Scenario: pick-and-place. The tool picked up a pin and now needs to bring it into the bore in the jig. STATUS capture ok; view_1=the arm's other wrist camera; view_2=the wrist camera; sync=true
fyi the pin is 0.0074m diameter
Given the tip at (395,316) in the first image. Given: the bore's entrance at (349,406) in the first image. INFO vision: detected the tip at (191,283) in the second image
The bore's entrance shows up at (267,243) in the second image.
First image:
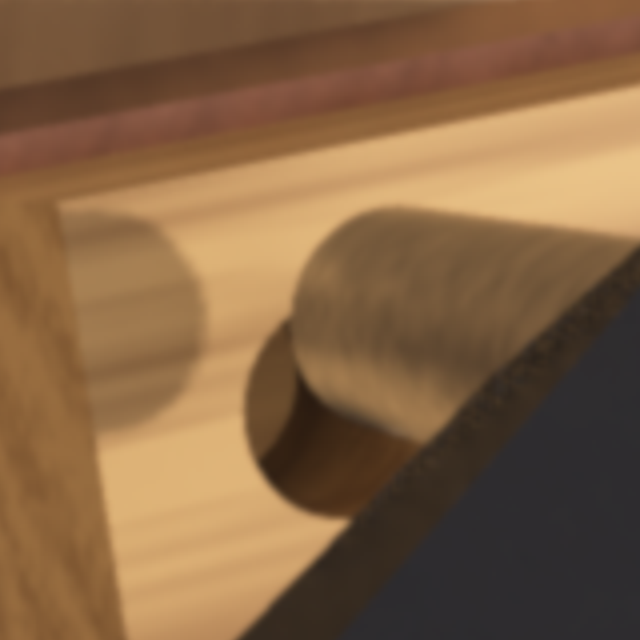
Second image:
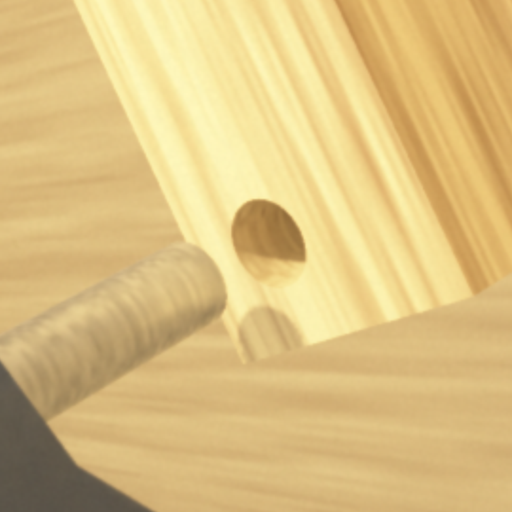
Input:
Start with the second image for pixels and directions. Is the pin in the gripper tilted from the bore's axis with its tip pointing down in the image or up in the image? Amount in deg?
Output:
Up, 2 degrees
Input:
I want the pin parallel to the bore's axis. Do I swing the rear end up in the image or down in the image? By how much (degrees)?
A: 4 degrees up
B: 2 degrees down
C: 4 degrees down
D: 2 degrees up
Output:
D
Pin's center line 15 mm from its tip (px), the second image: (64,355)
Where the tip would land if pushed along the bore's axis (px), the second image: (241,258)
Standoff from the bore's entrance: 6.3 mm
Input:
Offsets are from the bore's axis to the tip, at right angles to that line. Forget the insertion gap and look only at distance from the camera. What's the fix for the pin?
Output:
Move it toward the camera.
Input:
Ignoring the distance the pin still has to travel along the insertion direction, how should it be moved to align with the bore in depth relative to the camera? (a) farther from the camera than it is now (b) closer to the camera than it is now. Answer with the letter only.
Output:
b
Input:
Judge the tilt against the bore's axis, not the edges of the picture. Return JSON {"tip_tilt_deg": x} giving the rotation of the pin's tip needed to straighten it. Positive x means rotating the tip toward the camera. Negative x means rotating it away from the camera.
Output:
{"tip_tilt_deg": 2}
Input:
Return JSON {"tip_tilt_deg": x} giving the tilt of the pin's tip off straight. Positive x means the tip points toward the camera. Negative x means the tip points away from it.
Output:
{"tip_tilt_deg": -2}
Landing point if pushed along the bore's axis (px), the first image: (325,308)
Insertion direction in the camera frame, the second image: [0.76, -0.34, 0.55]
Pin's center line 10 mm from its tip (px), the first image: (513,341)
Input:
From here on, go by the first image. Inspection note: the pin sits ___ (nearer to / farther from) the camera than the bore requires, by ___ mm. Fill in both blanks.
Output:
Nearer to, 1.4 mm
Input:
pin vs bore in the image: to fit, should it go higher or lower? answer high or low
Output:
low
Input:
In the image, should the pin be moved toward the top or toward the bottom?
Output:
Bottom
